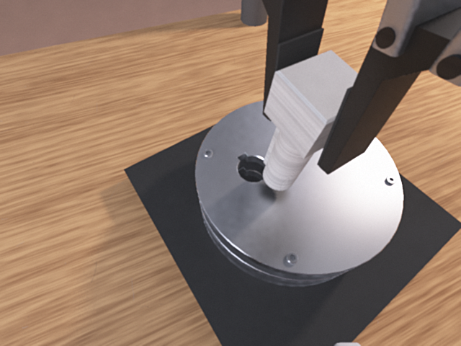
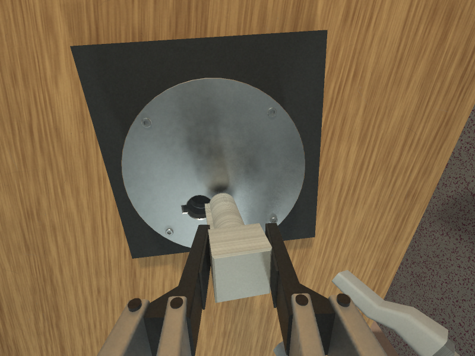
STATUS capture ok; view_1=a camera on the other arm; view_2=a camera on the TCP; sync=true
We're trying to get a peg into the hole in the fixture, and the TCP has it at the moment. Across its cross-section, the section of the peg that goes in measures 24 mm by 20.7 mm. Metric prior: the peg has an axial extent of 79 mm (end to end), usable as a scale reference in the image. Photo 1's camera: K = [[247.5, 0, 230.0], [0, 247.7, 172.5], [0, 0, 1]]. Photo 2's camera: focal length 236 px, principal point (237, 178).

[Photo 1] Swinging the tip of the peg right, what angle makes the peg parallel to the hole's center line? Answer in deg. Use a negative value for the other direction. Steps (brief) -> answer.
Tip at (278, 176)
50 mm back along its center line: (303, 129)
If it were straight, that would be at (296, 122)
The difference has a component of 8.3 px right
At about 2.13 px/mm, that's 8.3 / 2.13 = 3.9 mm
Its tail end leans asin(3.9 / 50) = 4° that way, so its tip points left
Answer: 4

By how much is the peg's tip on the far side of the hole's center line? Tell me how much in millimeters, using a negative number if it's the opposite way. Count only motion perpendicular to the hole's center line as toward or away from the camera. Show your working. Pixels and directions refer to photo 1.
Photo 1: tip at (278, 176), hole at (253, 168)
Photo 2: tip at (222, 204), hole at (199, 207)
Let g be the gap along the axis, d the offset away from photo 1's camera, and s the offset to the right in photo 1
s ≈ 18.0 mm
In photo 1 it looks -2.7 mm out along the axis: 0.56 g + 0.82 d - 0.07 s = -2.7
In photo 2 it looks -4.0 mm out along the axis: 0.48 g - 0.54 d - 0.7 s = -4.0
Solving: g = 9.0 mm, d = -7.9 mm
Answer: -7.9

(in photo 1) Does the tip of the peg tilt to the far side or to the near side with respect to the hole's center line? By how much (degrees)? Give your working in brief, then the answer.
If it were straight, the peg would be seen about 34° from end-on
It's seen about 31° from end-on
Its tail end leans 34 - 31 = 3° to the near side, so its tip points to the far side
Answer: 3° to the far side

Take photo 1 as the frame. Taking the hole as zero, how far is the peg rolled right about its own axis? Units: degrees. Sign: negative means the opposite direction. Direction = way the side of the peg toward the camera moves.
-3
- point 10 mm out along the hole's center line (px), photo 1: (254, 160)
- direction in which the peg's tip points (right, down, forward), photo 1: [-0.07, 0.46, 0.88]
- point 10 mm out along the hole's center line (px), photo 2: (199, 213)
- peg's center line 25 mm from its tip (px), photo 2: (226, 220)
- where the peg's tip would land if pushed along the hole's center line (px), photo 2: (221, 199)
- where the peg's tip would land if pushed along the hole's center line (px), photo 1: (276, 183)
